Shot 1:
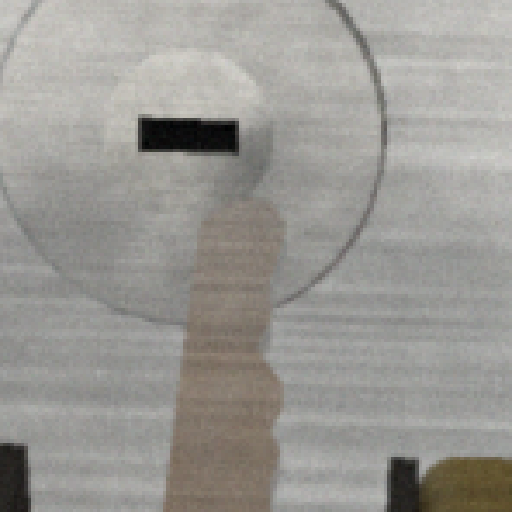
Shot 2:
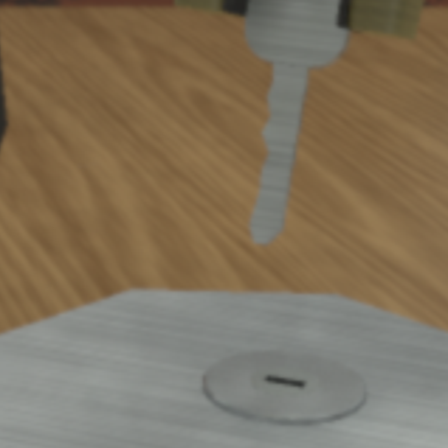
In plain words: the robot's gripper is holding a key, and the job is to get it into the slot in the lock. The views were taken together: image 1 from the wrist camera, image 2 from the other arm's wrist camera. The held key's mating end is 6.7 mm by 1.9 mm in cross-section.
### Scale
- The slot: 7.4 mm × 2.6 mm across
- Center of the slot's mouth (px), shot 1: (188, 135)
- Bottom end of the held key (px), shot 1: (254, 210)
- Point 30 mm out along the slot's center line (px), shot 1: (148, 226)
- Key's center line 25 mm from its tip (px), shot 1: (228, 452)
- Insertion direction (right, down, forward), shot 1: [0.01, -0.35, 0.94]
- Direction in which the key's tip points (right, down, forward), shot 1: [0.02, -0.67, 0.74]
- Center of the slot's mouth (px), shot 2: (285, 381)
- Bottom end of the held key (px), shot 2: (260, 243)
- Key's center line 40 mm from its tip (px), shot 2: (298, 24)
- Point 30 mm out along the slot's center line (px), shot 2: (297, 222)
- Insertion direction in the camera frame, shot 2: [-0.08, 0.97, 0.21]
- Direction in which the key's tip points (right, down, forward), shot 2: [-0.16, 0.97, -0.16]
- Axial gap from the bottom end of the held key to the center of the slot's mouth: 25.0 mm
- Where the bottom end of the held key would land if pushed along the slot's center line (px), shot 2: (250, 376)
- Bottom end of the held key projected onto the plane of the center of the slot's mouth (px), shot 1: (275, 136)

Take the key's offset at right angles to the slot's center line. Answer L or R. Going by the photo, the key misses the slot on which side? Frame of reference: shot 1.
R

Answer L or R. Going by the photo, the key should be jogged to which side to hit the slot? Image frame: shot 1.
L

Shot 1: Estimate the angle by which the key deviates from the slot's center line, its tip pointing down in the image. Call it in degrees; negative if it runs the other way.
-22

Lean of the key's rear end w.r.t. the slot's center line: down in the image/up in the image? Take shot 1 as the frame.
Down

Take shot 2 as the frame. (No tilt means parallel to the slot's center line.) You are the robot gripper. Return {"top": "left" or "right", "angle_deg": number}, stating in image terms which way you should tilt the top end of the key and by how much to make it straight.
{"top": "left", "angle_deg": 5}

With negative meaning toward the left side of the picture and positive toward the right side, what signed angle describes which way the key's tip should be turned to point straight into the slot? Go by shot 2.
+5°

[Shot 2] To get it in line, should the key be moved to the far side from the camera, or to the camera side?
To the camera side, 1.5 mm.

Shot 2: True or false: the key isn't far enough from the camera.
False
